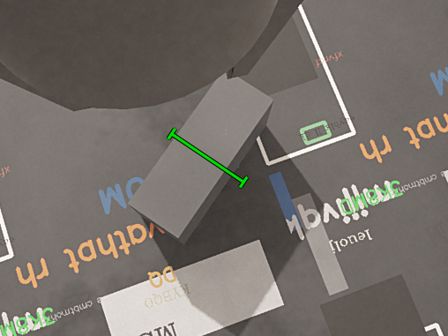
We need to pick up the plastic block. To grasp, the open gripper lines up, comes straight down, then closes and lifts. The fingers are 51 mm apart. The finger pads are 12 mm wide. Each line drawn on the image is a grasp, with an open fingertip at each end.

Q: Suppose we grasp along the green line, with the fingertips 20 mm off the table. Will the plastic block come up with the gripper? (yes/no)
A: yes
